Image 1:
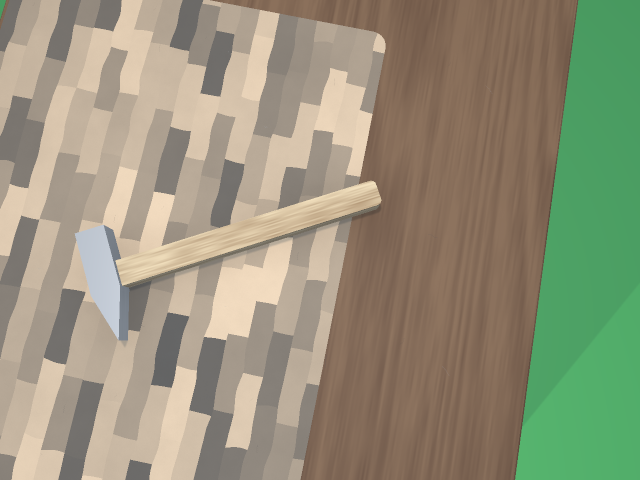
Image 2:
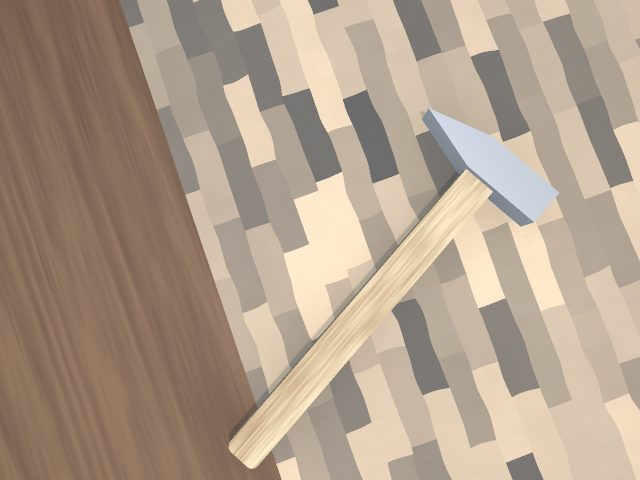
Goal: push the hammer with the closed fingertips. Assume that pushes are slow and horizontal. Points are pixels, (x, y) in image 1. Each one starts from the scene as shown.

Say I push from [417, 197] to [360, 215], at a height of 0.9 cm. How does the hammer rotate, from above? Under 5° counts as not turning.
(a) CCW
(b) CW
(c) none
c

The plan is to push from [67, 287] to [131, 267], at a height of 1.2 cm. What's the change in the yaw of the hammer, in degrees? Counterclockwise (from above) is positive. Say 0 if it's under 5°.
0

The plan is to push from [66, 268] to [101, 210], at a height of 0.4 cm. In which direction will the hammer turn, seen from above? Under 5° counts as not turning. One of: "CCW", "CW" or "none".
CW

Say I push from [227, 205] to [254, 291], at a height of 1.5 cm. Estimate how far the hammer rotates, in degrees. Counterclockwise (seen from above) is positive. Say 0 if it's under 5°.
-30

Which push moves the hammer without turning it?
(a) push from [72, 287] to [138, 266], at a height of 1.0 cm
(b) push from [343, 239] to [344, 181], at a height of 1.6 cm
(a)

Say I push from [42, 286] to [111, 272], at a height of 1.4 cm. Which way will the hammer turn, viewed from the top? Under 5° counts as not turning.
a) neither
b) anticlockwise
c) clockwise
a

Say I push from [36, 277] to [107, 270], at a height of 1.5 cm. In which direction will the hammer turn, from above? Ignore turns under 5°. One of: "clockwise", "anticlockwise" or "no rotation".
no rotation
